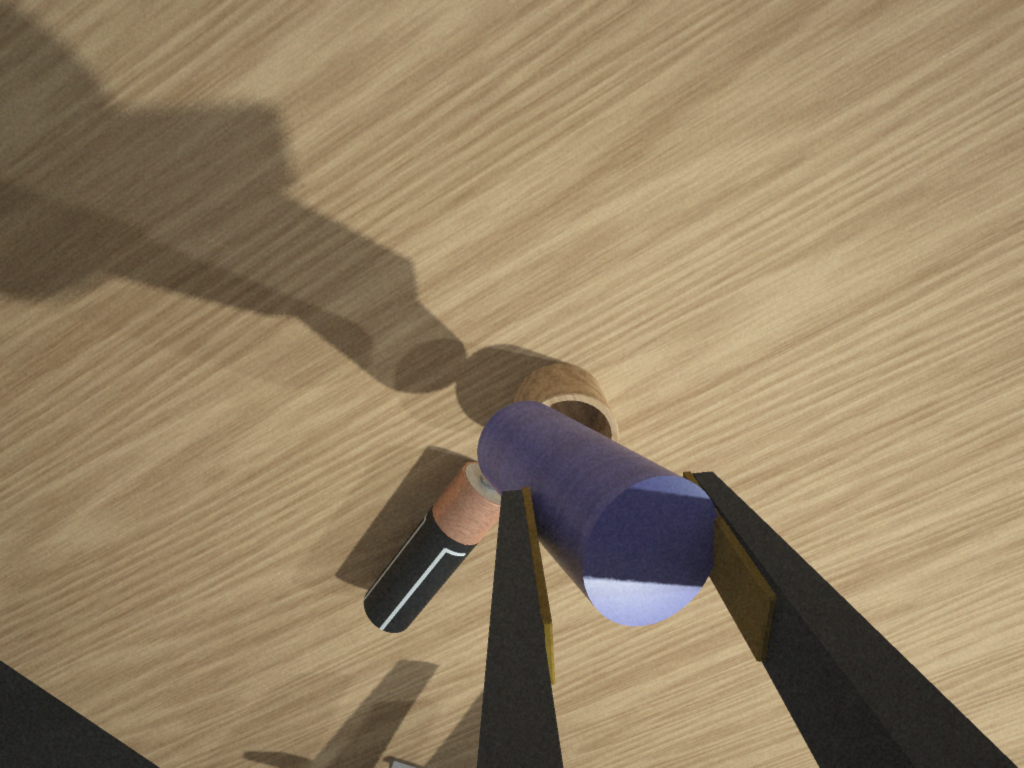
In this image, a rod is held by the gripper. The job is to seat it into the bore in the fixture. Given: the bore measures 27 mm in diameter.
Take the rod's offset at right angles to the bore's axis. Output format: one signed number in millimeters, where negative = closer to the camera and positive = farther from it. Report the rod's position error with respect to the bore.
-9.2
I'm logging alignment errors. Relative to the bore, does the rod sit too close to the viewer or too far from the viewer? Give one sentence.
It sits too close to the viewer.
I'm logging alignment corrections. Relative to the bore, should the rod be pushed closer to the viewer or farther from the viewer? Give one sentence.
It should be pushed farther from the viewer.
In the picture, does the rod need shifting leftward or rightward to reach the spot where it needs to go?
It needs shifting rightward.
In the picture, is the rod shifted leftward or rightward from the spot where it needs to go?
It's shifted leftward.
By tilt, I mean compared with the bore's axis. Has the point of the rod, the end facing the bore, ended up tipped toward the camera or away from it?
Away from it
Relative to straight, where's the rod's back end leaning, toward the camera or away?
It's leaning toward the camera.
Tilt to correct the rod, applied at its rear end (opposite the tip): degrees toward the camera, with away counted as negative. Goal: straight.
-10°
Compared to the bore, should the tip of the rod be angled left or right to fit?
Right.
